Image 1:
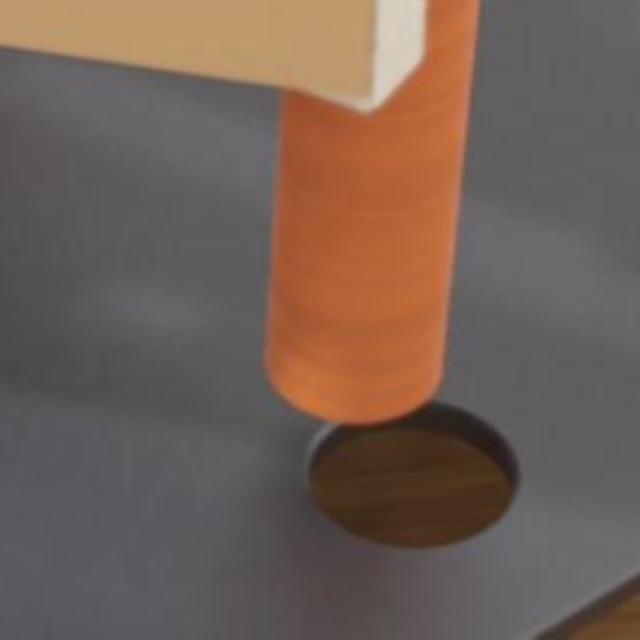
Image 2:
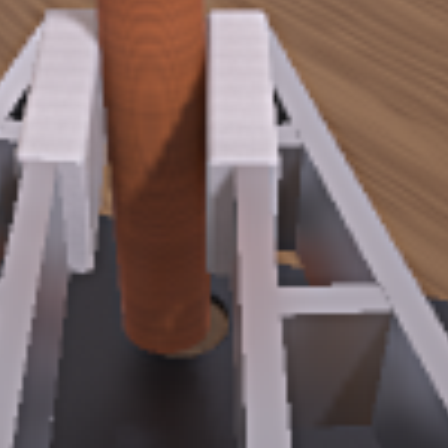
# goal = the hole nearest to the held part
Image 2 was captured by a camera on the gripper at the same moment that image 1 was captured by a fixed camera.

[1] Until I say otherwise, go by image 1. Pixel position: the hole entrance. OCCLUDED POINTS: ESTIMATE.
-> (411, 471)
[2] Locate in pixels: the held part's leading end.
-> (352, 375)
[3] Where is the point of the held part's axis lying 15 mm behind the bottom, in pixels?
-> (366, 194)
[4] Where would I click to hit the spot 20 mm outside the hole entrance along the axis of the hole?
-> (423, 233)
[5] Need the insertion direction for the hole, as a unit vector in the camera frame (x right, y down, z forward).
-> [0.01, 0.80, 0.60]
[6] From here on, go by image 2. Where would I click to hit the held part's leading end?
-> (167, 326)
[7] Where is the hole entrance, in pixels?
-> (180, 318)
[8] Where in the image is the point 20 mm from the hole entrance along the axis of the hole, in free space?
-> (179, 219)
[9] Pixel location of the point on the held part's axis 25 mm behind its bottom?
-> (159, 190)
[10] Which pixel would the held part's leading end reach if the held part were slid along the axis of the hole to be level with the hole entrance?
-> (167, 347)
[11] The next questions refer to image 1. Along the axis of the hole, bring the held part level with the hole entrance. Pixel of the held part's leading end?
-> (350, 427)
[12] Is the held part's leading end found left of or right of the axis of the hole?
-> Left
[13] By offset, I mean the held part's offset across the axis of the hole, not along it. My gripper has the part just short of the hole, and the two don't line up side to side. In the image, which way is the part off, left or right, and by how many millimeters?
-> Left, 4 mm
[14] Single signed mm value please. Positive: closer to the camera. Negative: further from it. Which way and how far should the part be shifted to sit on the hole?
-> 4
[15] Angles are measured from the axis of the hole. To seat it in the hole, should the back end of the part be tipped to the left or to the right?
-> left
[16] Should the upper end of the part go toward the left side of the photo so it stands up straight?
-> Yes
